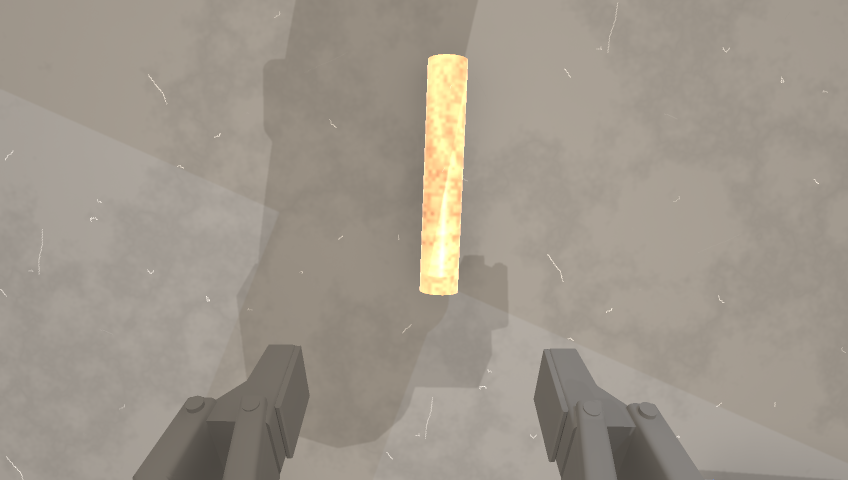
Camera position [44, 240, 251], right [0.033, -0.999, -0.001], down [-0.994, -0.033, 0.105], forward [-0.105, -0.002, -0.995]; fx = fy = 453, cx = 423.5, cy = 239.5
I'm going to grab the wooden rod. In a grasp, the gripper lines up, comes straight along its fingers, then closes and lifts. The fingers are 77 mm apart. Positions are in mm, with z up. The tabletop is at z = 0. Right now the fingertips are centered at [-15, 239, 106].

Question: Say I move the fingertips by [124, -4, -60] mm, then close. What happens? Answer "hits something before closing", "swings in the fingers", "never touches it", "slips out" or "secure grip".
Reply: never touches it

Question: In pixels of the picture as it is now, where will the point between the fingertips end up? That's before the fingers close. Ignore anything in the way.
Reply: [441, 45]

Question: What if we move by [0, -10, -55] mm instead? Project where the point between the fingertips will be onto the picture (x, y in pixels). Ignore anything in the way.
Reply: [445, 325]

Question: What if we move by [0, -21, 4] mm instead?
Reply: [488, 380]

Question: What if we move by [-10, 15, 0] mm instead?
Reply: [376, 400]

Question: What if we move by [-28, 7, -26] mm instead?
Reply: [402, 413]

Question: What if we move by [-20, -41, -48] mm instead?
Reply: [513, 376]

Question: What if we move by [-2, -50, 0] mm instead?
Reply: [572, 382]

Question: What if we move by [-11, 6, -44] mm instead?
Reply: [407, 356]
